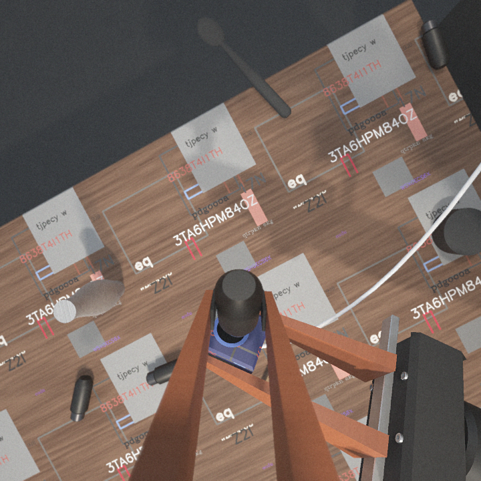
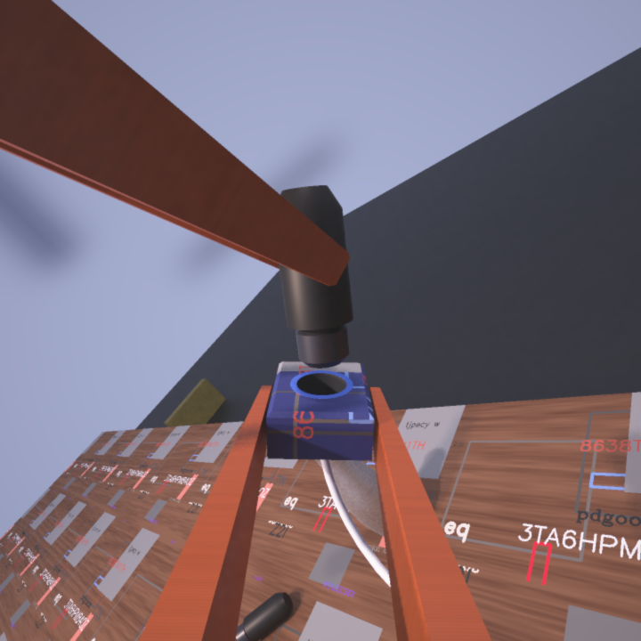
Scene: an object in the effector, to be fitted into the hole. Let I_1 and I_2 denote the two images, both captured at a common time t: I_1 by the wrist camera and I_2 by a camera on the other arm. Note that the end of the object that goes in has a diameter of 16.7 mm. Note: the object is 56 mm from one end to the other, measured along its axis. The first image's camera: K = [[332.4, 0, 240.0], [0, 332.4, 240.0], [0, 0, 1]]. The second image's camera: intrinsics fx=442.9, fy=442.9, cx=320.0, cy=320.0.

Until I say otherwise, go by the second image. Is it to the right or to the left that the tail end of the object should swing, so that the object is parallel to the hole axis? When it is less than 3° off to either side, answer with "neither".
Right

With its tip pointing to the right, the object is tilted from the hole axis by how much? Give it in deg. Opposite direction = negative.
7.5

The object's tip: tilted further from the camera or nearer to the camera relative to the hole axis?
Nearer

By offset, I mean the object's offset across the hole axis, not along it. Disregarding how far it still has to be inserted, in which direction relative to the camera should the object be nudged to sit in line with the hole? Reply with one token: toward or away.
away

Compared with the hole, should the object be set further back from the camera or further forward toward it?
Further back

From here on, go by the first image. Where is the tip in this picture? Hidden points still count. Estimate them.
(238,323)

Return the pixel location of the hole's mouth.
(231,329)

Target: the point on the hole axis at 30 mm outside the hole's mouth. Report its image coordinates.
(238,308)

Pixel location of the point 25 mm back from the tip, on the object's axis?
(238,309)

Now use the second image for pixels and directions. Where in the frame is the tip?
(324,362)

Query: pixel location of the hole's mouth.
(321,383)

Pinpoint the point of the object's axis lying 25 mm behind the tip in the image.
(316,288)

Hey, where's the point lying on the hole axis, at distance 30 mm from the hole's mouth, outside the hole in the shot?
(323,299)

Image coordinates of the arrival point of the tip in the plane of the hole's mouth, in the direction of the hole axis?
(324,387)

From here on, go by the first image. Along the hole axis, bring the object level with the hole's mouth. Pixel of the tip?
(235,329)
